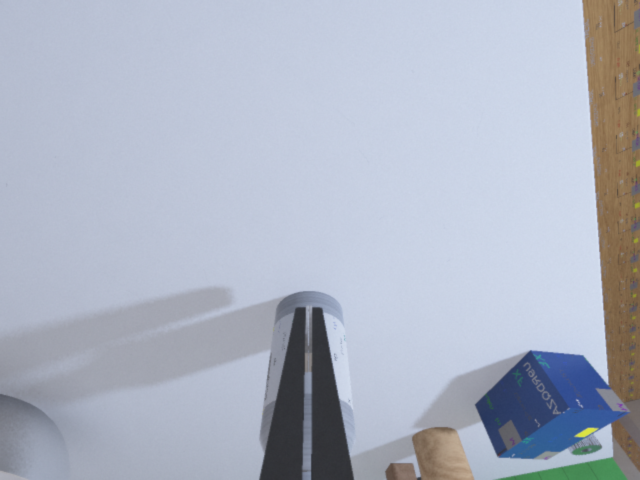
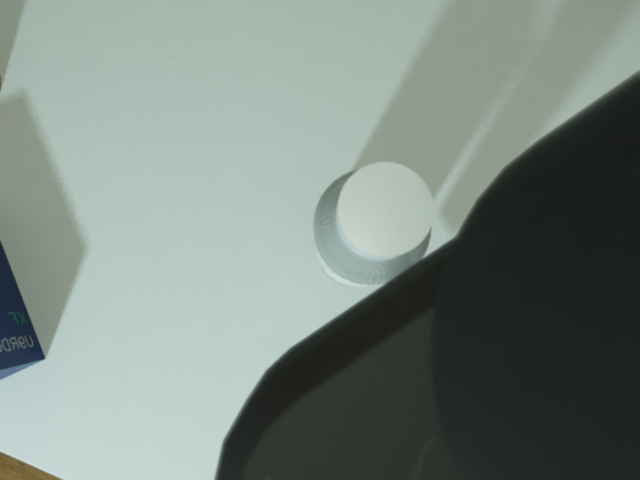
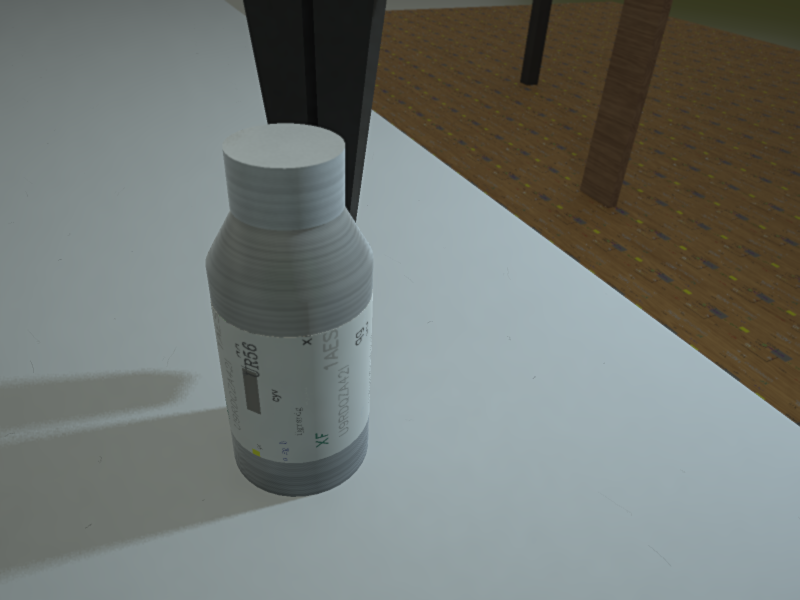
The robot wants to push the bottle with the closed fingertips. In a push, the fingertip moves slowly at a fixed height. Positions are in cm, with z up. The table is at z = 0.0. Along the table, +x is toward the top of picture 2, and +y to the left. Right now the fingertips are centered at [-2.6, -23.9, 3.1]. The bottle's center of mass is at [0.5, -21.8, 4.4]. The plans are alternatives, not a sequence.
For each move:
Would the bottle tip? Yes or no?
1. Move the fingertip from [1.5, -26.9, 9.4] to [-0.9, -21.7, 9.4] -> Yes
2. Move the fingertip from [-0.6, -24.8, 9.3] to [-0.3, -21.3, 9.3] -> Yes
